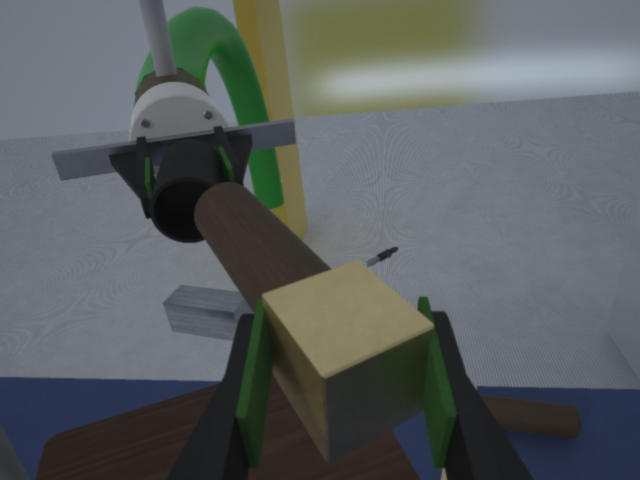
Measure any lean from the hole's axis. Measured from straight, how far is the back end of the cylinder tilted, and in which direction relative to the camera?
3°, toward the camera
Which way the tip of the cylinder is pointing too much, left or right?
It points too much to the left.
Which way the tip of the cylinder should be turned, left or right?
It should be turned to the right.
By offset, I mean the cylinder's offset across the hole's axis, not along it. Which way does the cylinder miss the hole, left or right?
right
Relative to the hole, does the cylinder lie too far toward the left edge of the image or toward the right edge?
It lies too far toward the right edge.
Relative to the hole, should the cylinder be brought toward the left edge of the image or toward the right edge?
It should be brought toward the left edge.
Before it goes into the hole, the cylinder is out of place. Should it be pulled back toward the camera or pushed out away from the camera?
Pushed out
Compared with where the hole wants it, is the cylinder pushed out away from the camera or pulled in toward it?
Pulled in
